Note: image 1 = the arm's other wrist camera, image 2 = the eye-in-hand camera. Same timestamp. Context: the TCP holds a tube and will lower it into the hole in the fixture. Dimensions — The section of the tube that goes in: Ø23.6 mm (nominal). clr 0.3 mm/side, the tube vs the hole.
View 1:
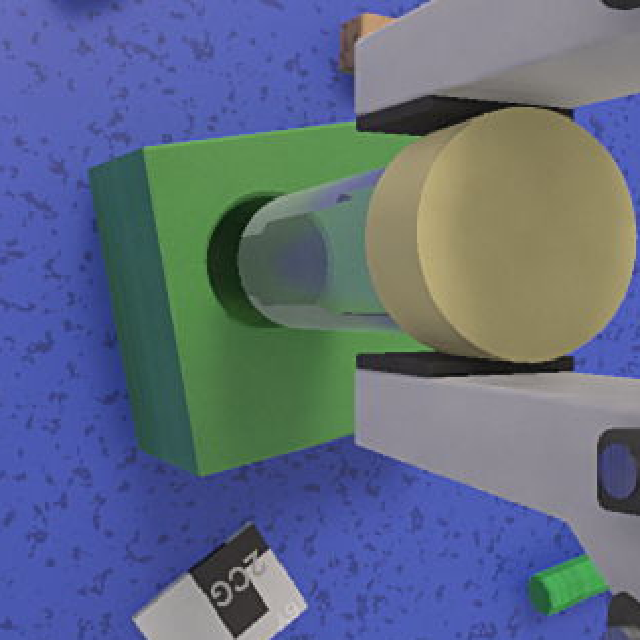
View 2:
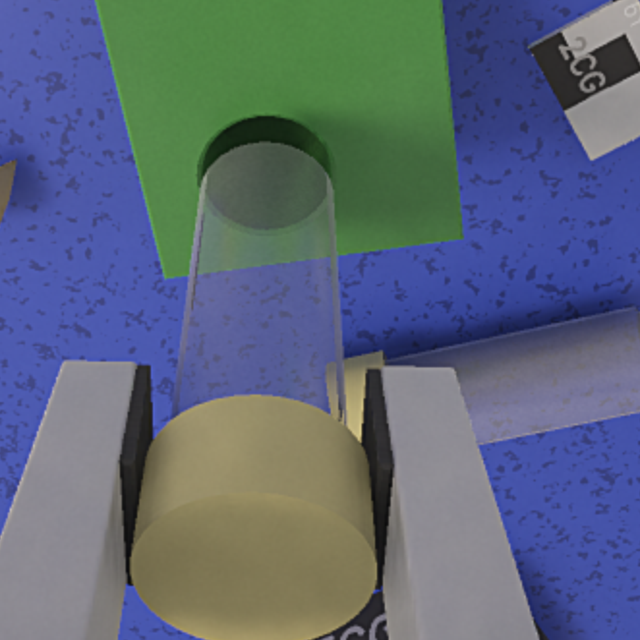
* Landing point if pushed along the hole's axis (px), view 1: [278, 262]

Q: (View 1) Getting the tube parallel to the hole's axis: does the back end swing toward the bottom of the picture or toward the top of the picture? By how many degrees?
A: 1° down
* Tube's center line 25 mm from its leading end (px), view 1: [356, 255]
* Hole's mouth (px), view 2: [266, 176]
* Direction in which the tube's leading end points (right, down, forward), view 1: [-0.38, 0.01, 0.92]
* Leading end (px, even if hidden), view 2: [266, 195]
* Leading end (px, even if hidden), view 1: [301, 261]

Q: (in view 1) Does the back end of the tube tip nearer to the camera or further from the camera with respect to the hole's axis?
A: Nearer

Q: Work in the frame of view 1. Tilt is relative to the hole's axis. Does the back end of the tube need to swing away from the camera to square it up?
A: Yes
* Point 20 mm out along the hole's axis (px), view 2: [266, 234]
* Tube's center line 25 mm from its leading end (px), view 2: [263, 288]
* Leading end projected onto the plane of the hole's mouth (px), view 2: [267, 169]

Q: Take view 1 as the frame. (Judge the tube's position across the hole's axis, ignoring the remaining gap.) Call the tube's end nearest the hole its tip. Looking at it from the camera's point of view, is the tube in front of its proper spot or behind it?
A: behind

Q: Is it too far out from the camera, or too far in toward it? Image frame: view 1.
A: Too far out from the camera, 1.6 mm.
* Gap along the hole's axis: 0.97 cm
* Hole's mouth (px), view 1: [270, 262]
